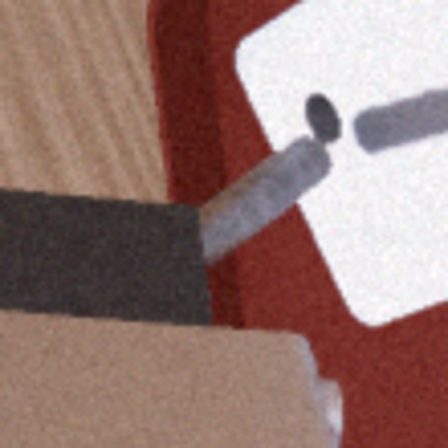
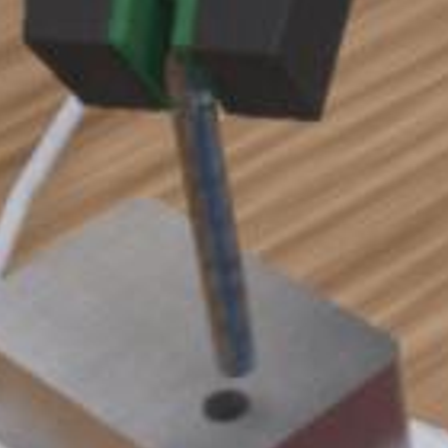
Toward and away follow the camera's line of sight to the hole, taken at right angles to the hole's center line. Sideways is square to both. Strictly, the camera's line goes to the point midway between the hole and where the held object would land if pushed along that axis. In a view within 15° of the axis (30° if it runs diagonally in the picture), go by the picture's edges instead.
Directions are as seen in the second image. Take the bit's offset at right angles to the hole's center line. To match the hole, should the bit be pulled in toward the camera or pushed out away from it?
Pulled in
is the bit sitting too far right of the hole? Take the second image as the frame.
yes
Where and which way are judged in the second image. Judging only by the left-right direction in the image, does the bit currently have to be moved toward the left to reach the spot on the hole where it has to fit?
Yes
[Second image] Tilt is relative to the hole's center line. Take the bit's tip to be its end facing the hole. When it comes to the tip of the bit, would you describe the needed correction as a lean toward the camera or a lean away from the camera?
Away
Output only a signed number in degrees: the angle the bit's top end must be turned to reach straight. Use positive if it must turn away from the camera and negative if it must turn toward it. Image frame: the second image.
-15.3
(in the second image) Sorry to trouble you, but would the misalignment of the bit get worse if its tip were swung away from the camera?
No
